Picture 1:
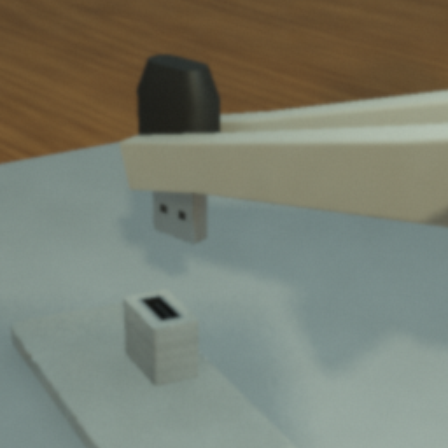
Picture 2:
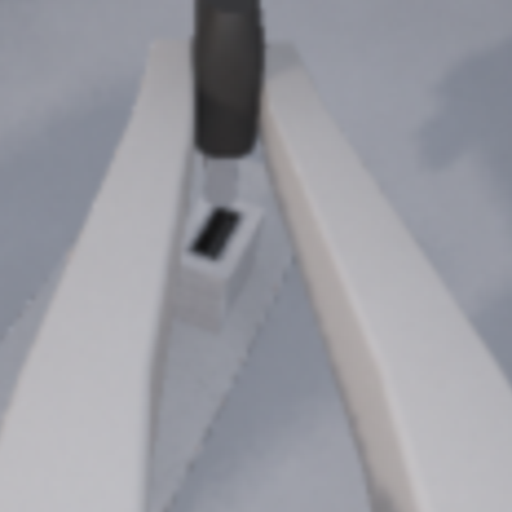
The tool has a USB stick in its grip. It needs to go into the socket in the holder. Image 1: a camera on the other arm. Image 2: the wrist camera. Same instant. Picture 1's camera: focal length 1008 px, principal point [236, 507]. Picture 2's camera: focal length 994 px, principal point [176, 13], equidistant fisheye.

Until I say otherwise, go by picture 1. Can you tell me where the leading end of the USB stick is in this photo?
[180, 234]
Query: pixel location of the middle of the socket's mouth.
[160, 308]
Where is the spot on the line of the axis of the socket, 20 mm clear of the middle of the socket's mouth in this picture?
[159, 225]
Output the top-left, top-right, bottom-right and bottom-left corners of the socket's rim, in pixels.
[140, 299], [159, 296], [181, 317], [161, 320]
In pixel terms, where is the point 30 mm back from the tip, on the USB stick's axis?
[178, 91]
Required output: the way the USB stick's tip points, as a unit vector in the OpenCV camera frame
[-0.02, 0.78, 0.63]
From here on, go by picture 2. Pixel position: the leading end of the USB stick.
[218, 177]
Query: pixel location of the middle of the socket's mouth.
[216, 232]
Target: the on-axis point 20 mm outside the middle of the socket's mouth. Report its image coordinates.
[228, 146]
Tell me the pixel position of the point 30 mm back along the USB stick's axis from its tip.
[229, 18]
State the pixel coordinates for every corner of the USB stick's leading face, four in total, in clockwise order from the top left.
[203, 150], [231, 150], [235, 205], [205, 205]
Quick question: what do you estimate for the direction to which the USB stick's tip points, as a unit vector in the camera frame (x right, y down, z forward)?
[-0.02, 0.82, 0.58]
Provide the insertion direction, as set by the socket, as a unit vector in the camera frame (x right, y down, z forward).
[-0.07, 0.83, 0.55]
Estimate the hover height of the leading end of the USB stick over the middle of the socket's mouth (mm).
21 mm
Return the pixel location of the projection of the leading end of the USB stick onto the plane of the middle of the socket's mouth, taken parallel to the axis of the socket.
[206, 266]
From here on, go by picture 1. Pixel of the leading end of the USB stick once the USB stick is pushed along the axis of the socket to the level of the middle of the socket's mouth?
[180, 321]
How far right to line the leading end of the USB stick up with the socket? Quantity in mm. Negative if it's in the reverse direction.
-5
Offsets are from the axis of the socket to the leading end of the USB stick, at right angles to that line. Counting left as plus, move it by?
5 mm
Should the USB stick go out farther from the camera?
Yes
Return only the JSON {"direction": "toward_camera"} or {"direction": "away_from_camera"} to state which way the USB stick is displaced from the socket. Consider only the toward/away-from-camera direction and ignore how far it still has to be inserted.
{"direction": "toward_camera"}
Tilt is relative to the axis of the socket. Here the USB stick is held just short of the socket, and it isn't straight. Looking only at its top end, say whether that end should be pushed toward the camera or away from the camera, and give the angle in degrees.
Away from the camera, 3°
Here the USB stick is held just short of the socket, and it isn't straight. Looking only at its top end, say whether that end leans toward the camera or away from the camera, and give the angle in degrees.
Toward the camera, 3°
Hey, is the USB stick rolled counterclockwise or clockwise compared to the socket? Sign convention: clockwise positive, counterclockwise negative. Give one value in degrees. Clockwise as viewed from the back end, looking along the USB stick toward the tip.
-24
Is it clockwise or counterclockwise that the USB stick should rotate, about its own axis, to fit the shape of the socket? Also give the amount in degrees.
Clockwise, 24°
